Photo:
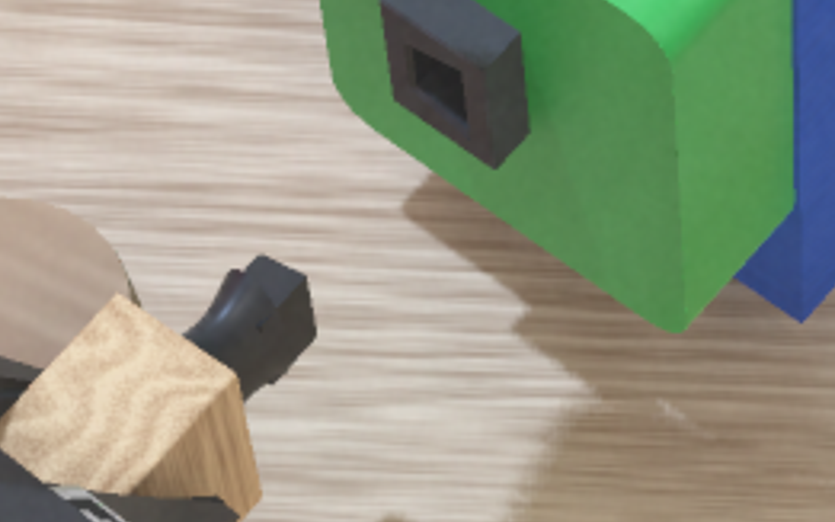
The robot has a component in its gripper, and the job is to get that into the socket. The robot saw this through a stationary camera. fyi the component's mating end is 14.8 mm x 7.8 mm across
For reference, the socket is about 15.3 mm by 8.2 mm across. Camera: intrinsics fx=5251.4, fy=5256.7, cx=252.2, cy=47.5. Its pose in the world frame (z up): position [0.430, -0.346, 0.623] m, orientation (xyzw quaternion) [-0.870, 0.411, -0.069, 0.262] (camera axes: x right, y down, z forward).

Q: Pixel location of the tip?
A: (288, 288)

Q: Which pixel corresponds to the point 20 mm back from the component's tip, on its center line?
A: (184, 403)

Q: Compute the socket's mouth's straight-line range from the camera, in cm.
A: 64.6 cm

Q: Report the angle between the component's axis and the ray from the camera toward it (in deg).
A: 70

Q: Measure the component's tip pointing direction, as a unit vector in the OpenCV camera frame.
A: [0.64, -0.68, 0.36]

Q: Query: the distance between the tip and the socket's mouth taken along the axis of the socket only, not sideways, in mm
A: 29.4

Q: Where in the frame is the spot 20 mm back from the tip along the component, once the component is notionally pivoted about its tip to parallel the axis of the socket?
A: (181, 403)

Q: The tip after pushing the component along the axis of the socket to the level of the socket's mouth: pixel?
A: (442, 124)

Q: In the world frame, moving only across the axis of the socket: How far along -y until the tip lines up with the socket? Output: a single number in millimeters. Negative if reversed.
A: -0.3

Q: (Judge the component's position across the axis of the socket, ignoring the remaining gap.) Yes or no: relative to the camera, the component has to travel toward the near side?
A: Yes

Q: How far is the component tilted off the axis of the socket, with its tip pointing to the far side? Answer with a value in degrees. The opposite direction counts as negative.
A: +2

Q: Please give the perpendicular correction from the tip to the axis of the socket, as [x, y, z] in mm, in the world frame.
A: [0.0, 0.3, 9.0]

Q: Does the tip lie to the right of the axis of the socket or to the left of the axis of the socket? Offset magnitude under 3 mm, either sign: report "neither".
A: Right

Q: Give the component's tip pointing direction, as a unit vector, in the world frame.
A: [1.00, 0.02, -0.02]

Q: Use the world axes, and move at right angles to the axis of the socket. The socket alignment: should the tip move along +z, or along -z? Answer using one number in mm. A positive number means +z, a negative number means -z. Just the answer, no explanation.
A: +9.0

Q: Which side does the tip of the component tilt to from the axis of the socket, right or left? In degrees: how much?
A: 1° left

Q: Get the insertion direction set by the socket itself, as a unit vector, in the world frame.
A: [1.00, 0.00, 0.00]

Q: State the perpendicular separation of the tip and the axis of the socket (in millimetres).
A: 9.0
